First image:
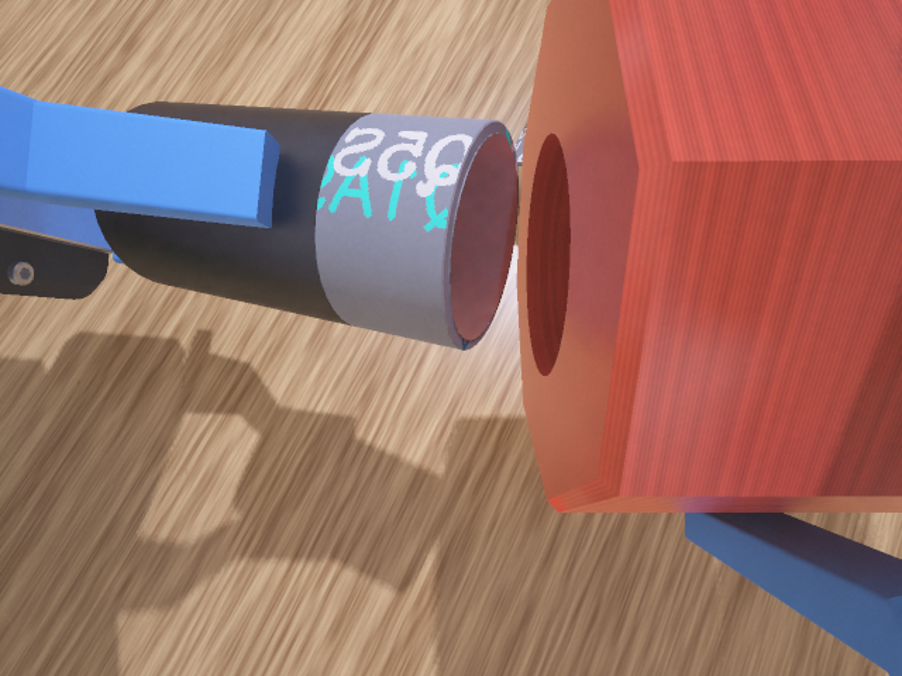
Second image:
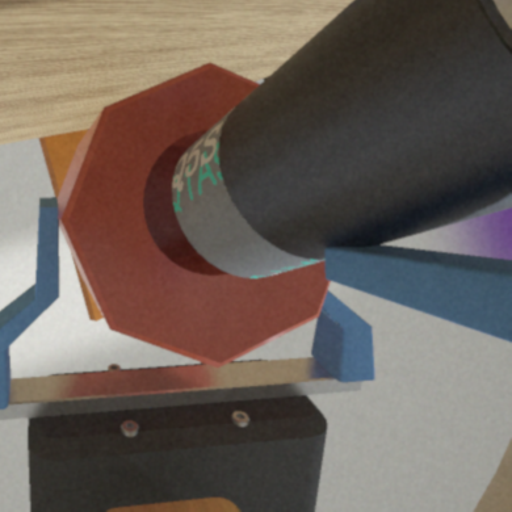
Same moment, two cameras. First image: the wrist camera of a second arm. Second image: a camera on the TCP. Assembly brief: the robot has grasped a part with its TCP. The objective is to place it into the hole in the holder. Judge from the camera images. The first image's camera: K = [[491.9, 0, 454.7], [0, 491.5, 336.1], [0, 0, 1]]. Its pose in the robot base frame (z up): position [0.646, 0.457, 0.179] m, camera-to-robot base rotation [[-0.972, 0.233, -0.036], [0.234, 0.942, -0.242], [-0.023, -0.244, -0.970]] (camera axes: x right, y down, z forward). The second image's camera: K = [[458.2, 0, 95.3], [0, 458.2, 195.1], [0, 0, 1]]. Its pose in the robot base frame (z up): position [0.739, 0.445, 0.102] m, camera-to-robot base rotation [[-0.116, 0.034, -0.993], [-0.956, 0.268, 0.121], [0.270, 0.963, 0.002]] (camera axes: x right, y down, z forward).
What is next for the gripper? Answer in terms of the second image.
Tilt the part's tail end 19 degrees toward the bottom of the picture and 11 degrees nearer to the camera, pivoting on its tip. Move the part 3 mm nearer to the camera. Then guide it straight in.
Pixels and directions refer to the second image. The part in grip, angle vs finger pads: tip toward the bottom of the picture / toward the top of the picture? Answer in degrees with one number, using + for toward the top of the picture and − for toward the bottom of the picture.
-19
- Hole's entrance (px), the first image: [543, 259]
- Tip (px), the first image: [488, 241]
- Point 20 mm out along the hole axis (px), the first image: [408, 259]
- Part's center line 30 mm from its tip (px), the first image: [318, 217]
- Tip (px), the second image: [239, 203]
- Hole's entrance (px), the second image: [214, 202]
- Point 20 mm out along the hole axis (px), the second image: [253, 203]
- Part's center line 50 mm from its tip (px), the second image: [475, 72]
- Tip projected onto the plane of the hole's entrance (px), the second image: [225, 203]
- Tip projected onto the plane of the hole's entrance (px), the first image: [543, 241]
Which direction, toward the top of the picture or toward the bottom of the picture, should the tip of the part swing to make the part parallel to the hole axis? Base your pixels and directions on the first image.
Up
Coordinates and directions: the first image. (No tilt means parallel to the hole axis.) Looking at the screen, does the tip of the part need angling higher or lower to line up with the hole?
Higher
